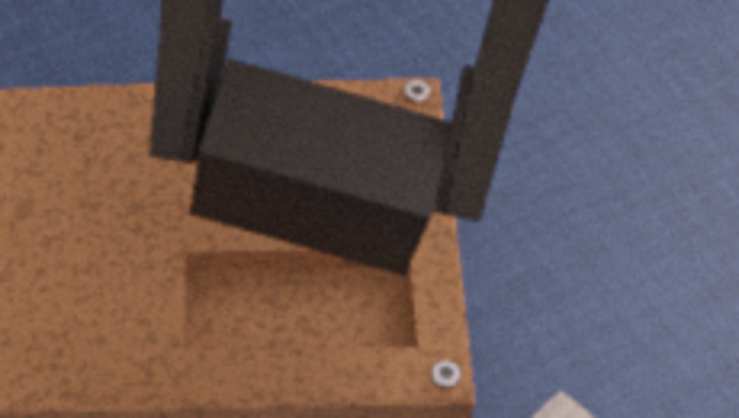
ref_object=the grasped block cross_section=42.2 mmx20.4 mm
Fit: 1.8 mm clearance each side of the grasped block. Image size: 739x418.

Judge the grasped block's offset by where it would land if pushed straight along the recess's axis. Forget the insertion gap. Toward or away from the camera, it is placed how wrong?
Too far away from the camera

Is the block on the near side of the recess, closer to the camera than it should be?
No

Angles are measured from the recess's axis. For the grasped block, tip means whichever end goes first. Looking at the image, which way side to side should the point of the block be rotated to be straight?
Right

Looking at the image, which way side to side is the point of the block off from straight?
Left

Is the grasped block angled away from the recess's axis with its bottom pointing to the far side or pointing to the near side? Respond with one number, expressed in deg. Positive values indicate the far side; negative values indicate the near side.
11

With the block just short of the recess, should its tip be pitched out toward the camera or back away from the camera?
Out toward the camera

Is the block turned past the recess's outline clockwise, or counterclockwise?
clockwise

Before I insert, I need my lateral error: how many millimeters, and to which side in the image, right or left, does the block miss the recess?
1 mm, right

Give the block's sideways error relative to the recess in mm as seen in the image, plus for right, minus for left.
+1 mm
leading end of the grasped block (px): x=309, y=199
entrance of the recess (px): x=299, y=298
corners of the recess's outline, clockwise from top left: x=184, y=252, x=408, y=248, x=417, y=347, x=184, y=351
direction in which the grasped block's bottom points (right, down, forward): [-0.07, 0.29, 0.96]
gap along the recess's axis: 25 mm
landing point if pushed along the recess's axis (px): x=306, y=275
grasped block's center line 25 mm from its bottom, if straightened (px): x=312, y=114
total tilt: 13°
